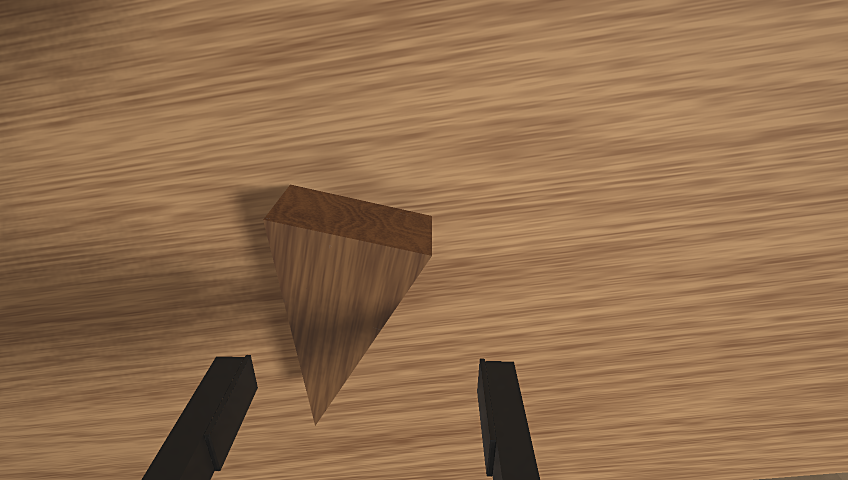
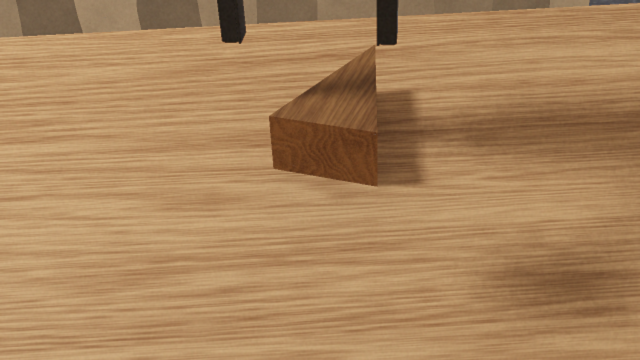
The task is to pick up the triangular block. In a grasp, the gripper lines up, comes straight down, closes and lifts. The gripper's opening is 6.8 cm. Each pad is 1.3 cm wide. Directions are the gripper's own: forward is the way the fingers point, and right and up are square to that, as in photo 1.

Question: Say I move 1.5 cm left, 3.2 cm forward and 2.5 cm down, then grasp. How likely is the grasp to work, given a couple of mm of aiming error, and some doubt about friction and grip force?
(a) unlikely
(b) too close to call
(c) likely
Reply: b

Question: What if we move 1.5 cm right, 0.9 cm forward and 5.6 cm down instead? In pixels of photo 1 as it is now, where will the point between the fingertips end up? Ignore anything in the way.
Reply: (415, 467)

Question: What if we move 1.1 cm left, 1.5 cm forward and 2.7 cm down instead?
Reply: (345, 397)

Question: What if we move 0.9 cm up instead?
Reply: (364, 349)

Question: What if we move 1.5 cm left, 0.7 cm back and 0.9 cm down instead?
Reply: (315, 411)

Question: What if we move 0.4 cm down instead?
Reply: (366, 383)

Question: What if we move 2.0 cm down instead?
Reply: (369, 419)

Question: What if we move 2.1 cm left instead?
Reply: (298, 371)
